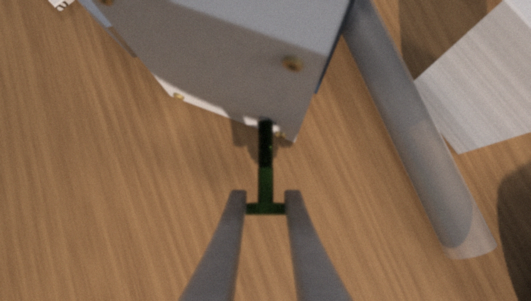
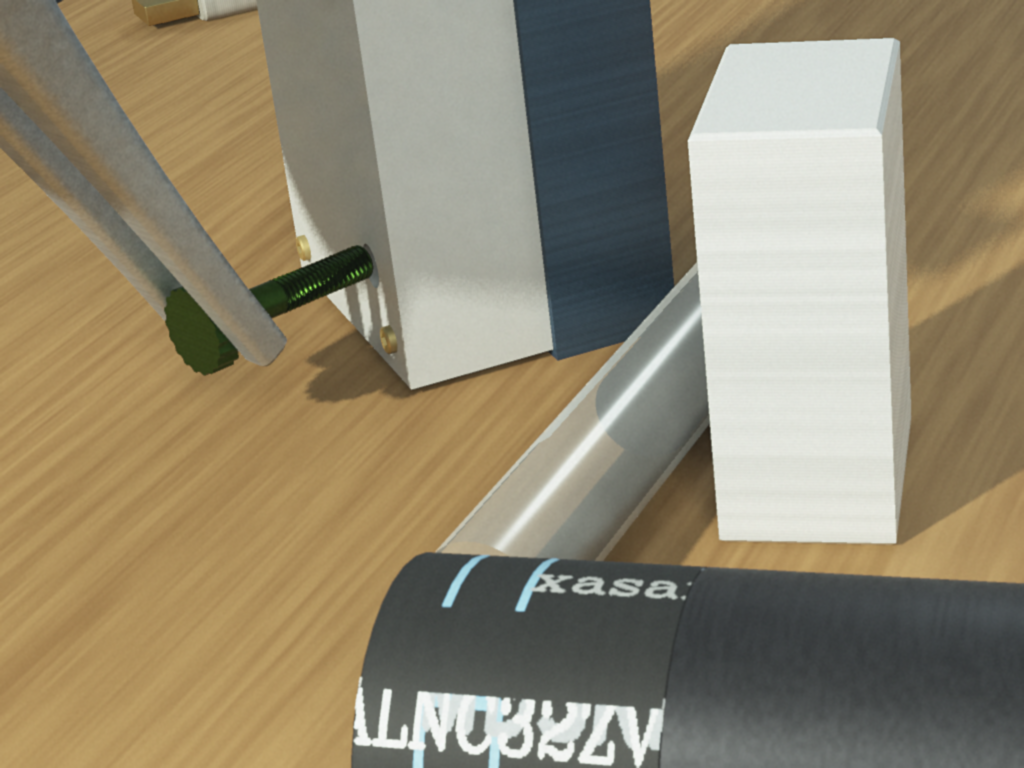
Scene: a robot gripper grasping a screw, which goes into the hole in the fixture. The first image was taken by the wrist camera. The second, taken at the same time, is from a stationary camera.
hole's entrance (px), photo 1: (267, 120)
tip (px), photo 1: (265, 122)
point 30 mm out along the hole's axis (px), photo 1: (231, 209)
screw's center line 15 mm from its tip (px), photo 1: (265, 168)
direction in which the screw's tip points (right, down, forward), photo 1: [0.00, -0.97, 0.24]
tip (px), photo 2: (362, 261)
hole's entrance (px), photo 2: (370, 266)
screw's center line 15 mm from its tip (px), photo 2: (276, 297)
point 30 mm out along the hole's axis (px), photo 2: (160, 321)
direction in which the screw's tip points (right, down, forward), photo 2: [0.72, -0.35, 0.60]
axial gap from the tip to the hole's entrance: 1.0 mm
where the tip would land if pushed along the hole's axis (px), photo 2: (369, 259)
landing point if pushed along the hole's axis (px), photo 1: (266, 119)
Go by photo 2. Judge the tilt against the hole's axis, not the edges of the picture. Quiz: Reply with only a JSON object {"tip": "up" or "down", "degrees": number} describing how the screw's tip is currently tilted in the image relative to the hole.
{"tip": "up", "degrees": 6}
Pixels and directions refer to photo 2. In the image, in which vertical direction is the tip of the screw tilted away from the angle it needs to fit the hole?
Up
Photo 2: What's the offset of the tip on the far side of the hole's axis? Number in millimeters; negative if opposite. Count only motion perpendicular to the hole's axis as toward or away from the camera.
0.0
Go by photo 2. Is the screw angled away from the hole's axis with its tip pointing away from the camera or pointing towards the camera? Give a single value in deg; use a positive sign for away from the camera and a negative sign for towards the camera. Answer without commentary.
20
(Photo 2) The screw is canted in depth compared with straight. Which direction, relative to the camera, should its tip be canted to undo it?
Toward the camera
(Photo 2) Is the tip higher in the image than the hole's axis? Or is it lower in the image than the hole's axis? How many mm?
0.9 mm higher
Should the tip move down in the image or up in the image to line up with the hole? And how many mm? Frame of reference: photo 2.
0.9 mm down
